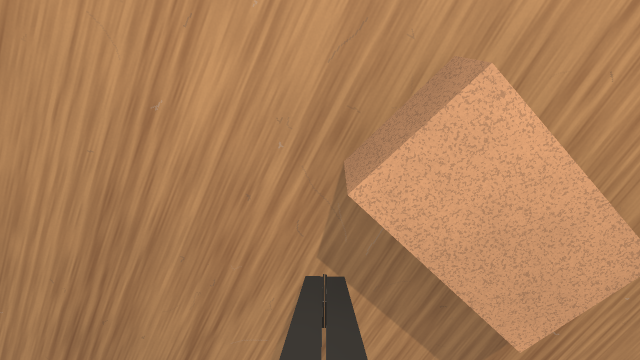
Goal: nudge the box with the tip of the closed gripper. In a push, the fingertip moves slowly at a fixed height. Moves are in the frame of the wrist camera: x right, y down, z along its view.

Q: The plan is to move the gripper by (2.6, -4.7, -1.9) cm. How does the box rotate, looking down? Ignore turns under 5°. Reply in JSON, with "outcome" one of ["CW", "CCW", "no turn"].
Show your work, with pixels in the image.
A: The push goes from (324, 286) to (397, 171).
In the image, it goes mostly up.
The center of mass is at (488, 208). Projected to the push's height, it's at (478, 197).
The push's line passes left of the center of mass.
Pushing up, left of the center of mass, turns it clockwise.
Answer: {"outcome": "CW"}
